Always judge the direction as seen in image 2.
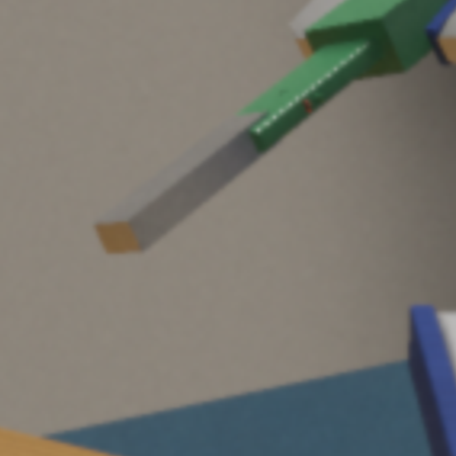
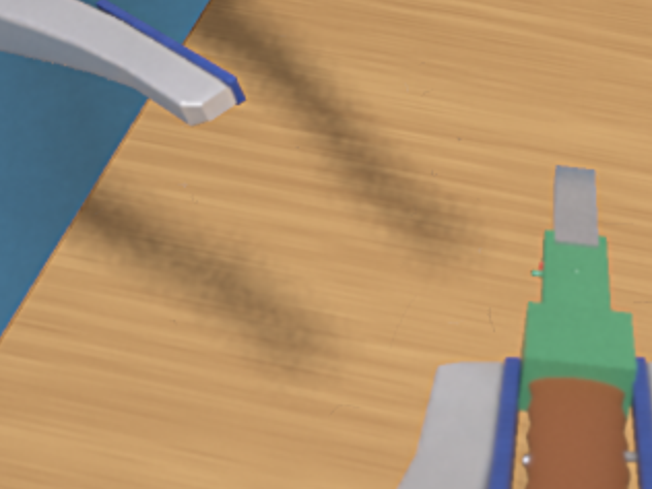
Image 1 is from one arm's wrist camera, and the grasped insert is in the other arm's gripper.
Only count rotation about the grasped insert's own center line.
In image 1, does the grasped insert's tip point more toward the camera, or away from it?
Toward
